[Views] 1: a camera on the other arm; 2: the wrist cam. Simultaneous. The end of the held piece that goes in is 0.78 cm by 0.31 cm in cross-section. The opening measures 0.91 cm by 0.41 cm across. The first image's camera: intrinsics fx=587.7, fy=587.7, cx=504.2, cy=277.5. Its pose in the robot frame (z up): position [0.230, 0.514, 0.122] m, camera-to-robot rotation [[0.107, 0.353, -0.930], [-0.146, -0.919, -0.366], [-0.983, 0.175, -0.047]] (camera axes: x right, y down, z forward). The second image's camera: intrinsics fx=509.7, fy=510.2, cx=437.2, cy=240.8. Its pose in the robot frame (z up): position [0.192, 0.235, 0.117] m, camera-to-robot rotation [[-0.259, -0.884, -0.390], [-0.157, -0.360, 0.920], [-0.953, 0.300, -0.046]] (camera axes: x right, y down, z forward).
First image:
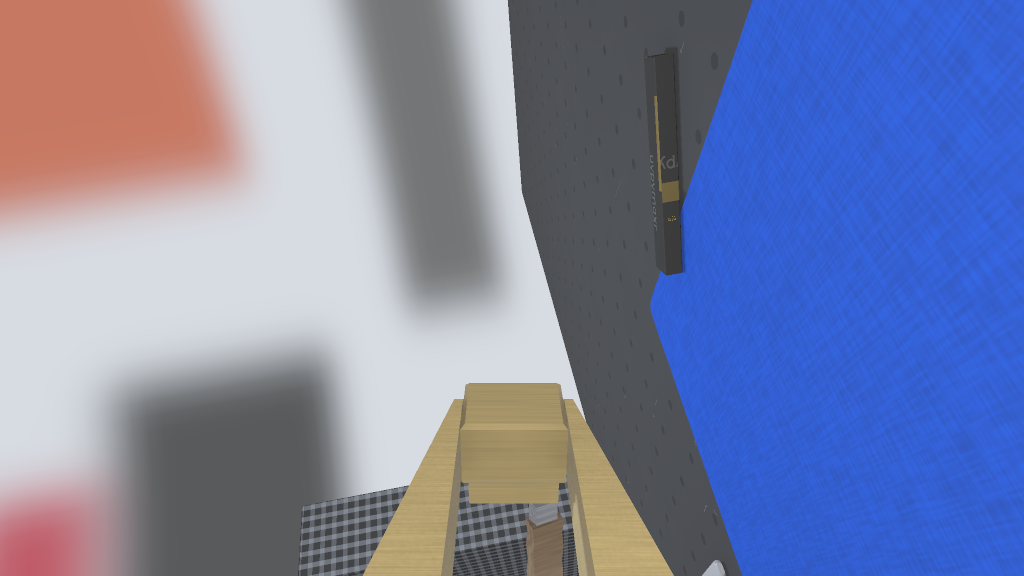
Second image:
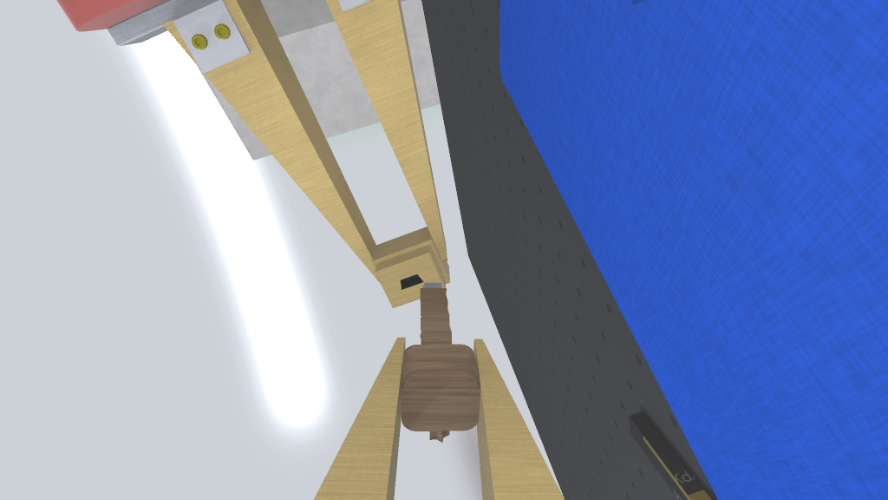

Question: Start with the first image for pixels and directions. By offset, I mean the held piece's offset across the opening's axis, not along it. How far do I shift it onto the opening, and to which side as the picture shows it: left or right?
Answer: 8.4 mm to the left
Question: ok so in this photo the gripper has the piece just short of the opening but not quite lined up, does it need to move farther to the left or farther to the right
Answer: farther to the left
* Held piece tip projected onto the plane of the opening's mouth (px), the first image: [545, 478]
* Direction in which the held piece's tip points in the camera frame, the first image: [-0.03, -0.94, -0.35]
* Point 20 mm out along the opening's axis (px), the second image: [408, 309]
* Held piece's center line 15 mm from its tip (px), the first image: [544, 544]
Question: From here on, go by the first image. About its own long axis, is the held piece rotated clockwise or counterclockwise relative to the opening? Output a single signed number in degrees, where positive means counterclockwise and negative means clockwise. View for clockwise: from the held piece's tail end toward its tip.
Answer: -23
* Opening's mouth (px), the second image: [410, 281]
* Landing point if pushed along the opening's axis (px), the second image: [432, 276]
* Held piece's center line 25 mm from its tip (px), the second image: [435, 322]
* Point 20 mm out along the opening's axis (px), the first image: [512, 540]
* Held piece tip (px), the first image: [544, 501]
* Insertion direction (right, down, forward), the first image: [0.00, -0.93, -0.35]
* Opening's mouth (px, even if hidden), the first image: [513, 481]
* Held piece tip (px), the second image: [432, 286]
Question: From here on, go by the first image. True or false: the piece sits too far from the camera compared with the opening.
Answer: True
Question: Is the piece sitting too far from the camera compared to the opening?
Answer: Yes
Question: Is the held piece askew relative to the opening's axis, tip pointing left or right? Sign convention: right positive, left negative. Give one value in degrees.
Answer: -2
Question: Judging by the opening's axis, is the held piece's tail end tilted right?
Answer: Yes
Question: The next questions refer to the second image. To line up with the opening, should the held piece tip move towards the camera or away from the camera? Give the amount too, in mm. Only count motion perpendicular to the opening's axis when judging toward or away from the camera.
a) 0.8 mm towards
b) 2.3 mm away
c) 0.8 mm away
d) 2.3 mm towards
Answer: b
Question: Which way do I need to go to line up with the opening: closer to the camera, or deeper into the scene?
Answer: Deeper into the scene.
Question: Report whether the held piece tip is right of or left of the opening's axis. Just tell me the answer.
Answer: Right
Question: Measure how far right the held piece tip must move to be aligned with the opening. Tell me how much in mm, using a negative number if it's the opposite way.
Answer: -8.2
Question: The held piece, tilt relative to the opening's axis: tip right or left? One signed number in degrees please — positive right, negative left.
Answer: -1
